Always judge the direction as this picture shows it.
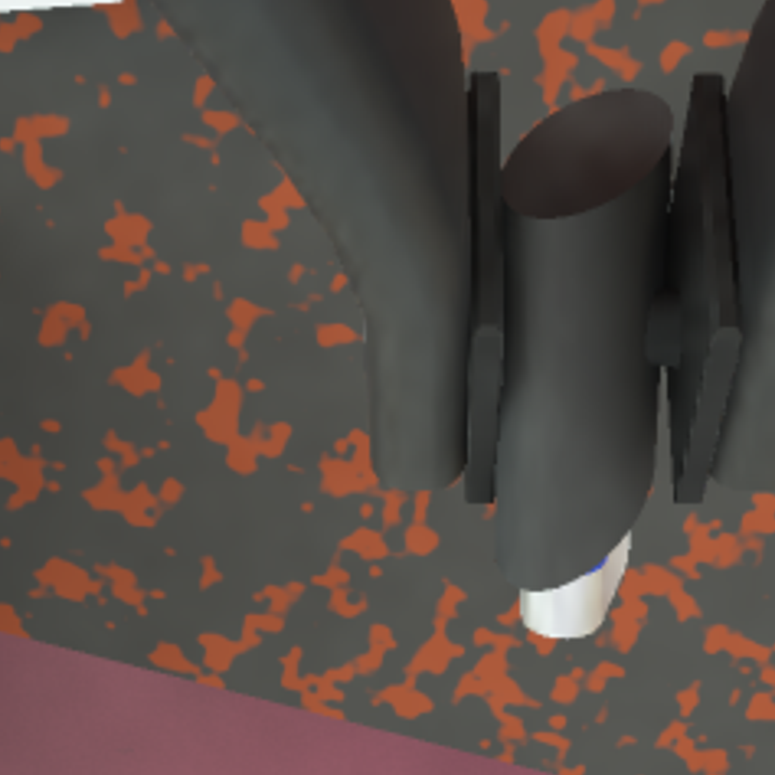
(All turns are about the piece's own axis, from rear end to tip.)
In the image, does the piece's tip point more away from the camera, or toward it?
Away
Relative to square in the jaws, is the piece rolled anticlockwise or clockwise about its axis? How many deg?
16 deg clockwise
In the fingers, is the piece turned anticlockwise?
No
